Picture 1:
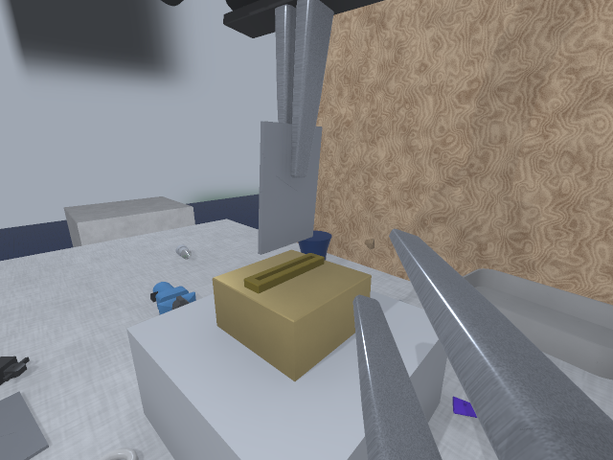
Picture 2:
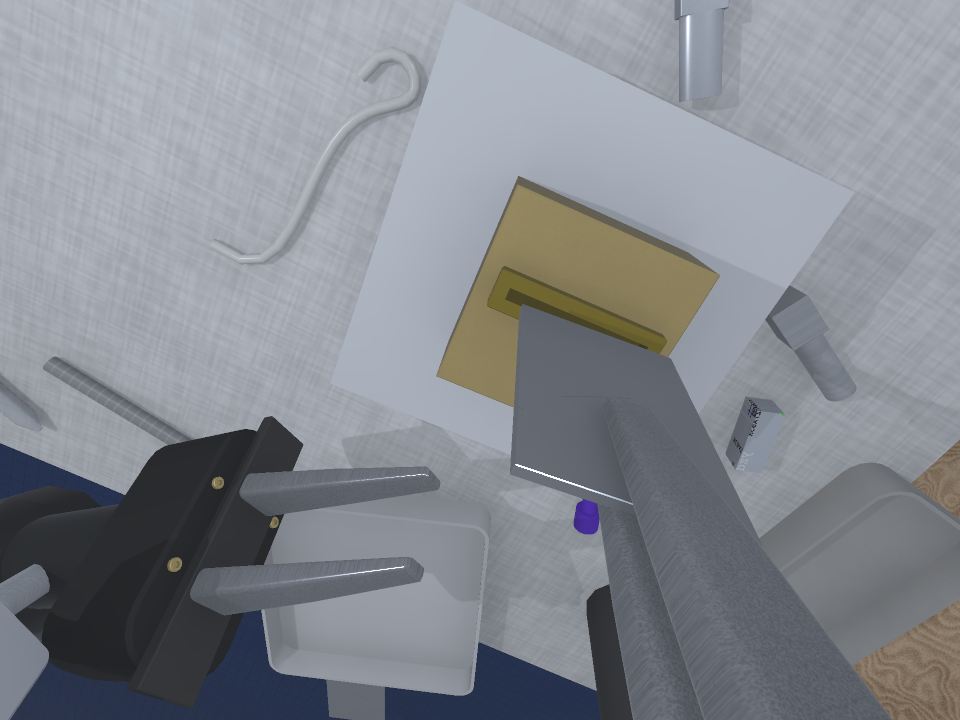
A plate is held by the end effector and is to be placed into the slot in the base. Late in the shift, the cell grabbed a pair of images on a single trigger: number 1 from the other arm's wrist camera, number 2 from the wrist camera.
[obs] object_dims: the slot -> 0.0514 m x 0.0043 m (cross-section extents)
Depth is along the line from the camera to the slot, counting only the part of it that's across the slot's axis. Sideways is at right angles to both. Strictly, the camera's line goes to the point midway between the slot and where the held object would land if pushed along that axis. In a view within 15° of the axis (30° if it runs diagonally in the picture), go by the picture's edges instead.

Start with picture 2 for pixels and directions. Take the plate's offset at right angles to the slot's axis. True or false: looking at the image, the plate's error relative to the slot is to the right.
True
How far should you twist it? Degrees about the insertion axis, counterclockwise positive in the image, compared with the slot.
-3
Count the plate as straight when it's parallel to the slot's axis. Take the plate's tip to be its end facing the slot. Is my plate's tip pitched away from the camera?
No.
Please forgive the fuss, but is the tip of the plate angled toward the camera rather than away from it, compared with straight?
Yes
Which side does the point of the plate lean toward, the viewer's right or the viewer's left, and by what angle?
The viewer's right, 3°
